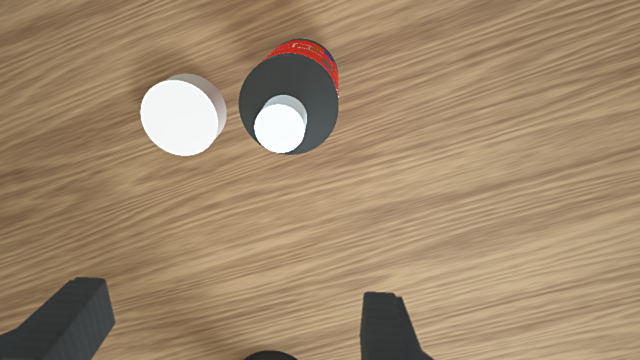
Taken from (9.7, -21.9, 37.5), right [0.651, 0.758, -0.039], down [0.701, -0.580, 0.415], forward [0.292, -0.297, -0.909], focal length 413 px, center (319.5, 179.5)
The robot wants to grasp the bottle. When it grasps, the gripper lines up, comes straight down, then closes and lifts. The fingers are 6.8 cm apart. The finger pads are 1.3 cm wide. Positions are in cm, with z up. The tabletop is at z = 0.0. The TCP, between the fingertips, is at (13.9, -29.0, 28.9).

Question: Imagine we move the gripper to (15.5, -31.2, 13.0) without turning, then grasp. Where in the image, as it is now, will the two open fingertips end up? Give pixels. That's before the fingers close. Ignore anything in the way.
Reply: (233, 166) and (337, 171)

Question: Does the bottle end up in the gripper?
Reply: No.

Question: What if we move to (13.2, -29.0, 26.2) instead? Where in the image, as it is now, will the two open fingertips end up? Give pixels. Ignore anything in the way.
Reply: (138, 232) and (344, 242)

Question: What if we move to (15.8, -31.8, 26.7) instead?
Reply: (139, 331) and (329, 342)
